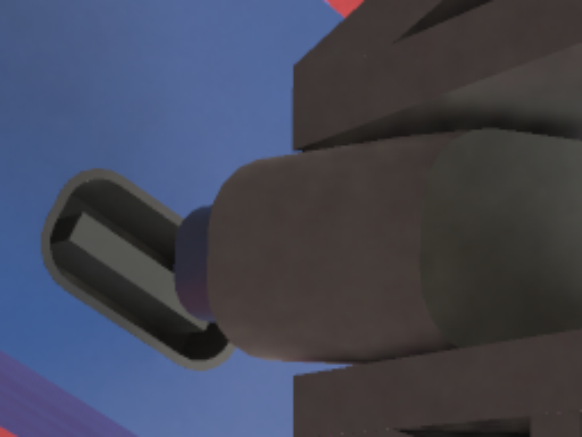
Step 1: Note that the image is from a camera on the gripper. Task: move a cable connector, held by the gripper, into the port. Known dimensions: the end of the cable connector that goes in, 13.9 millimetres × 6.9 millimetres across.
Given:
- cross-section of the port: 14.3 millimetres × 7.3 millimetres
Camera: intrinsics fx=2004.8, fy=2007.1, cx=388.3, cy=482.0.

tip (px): (272, 269)
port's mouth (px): (150, 271)
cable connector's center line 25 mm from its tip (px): (530, 251)
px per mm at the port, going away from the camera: 13.7
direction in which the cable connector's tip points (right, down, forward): [-0.57, -0.05, 0.82]
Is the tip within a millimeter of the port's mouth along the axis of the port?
no
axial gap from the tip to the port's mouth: 10 mm
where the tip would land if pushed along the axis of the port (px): (191, 284)
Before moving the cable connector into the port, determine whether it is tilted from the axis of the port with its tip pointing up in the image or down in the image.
up
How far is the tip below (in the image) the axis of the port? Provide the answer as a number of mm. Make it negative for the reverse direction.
1
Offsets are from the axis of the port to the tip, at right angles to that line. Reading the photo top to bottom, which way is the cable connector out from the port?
Toward the bottom
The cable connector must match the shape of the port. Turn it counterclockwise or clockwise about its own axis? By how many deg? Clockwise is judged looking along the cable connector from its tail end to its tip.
clockwise, 28°
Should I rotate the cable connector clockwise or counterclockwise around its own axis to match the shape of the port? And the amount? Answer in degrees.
clockwise, 28°
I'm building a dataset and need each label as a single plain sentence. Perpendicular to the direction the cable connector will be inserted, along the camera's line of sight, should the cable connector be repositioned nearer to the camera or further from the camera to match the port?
It should be repositioned nearer to the camera.
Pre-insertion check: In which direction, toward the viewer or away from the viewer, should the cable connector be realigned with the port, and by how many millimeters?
Toward the viewer, 3 mm
